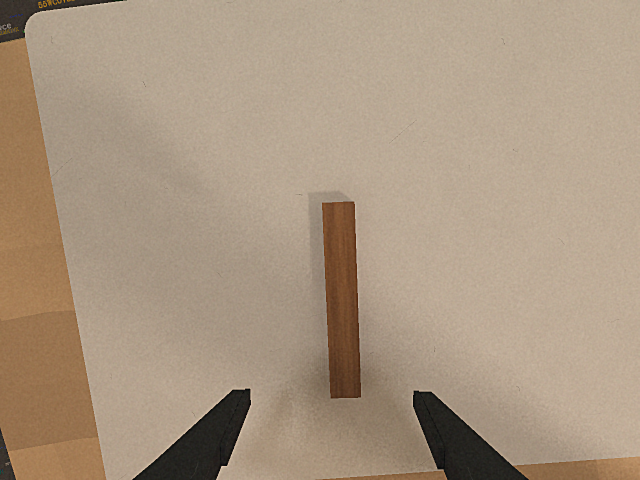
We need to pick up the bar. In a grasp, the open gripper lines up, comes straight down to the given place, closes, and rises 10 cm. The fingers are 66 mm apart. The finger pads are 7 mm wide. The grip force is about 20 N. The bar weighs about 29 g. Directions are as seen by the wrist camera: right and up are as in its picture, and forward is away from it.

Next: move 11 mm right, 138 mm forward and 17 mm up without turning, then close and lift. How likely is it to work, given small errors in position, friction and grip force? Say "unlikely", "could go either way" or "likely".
likely

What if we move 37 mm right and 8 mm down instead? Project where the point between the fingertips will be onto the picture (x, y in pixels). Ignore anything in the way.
(422, 417)

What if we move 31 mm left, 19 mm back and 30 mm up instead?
(245, 335)

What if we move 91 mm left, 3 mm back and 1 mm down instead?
(103, 403)
